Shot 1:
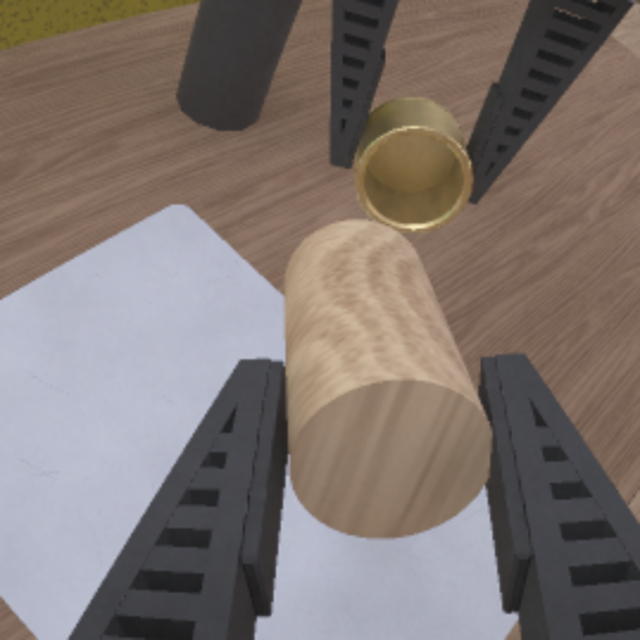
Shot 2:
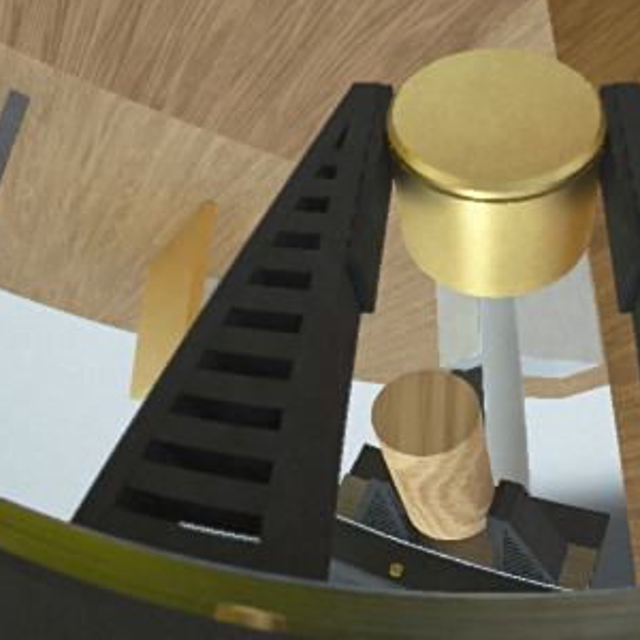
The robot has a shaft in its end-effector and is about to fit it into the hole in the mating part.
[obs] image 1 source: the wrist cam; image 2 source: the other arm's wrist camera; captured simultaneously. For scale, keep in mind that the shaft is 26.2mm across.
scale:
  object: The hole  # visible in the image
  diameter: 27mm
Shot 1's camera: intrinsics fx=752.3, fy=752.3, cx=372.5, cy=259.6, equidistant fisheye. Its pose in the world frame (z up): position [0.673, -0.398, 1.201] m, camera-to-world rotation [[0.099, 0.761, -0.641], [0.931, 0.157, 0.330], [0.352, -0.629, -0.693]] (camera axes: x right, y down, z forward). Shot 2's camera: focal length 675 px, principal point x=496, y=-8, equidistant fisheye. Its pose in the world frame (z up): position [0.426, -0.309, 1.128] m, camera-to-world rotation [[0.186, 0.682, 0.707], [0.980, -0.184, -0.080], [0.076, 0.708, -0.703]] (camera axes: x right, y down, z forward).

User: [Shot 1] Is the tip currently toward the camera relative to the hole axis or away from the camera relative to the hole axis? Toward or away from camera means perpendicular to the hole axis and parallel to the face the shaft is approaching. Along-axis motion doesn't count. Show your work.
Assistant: Shot 1: tip at x=354, y=285, hole at x=414, y=182
Shot 2: tip at x=425, y=411, hole at x=496, y=221
Let g be the gap along the axis, d the offset away from shot 1's camera, and s the offset to the right in shot 1
s ≈ -14.0 mm
In shot 1 it looks 17.7 mm out along the axis: 0.44 g + 0.9 d + 0.07 s = 17.7
In shot 2 it looks 47.2 mm out along the axis: 0.65 g - 0.72 d + 0.26 s = 47.2
Solving: g = 65.7 mm, d = -11.3 mm
Answer: Toward
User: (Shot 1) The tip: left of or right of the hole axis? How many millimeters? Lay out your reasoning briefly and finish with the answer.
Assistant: Tip at x=354, y=285, hole at x=414, y=182
Gap along the axis ≈ 65.9 mm
Pushed straight in, it lands at x=359, y=146
Its miss has a component of 52.9 px left
Scale that way ≈ 3.78 px/mm
Offset = 52.9 / 3.78 = 14.0 mm
Answer: Left, 14.0 mm
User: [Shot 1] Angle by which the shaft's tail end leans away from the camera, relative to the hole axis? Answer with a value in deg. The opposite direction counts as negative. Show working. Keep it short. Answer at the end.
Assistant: If it were straight, the shaft would be seen about 34° from end-on
It's seen about 26° from end-on
Its tail end leans 34 - 26 = 8° toward the camera, so its tip points away from the camera
Answer: -8
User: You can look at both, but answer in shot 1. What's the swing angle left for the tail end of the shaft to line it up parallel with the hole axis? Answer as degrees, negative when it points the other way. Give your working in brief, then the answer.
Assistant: Tip at x=354, y=285
50 mm back along its center line: x=391, y=456
If it were straight, that would be at x=347, y=493
The difference has a component of 46.3 px right
At about 7.69 px/mm, that's 46.3 / 7.69 = 6.0 mm
Its tail end leans asin(6.0 / 50) = 7° that way, so its tip points left
Answer: +7
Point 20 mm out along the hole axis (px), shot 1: x=418, y=217
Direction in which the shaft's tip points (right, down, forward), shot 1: [-0.12, -0.41, 0.91]
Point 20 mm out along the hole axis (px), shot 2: x=496, y=288
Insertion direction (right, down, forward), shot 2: [0.00, -0.87, -0.50]
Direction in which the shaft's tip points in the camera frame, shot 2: [-0.07, -0.93, -0.36]
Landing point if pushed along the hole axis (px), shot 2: x=393, y=246
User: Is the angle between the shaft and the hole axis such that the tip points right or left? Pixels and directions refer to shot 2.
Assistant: Left
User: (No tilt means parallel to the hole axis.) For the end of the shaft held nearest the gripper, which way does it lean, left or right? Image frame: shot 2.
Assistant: right
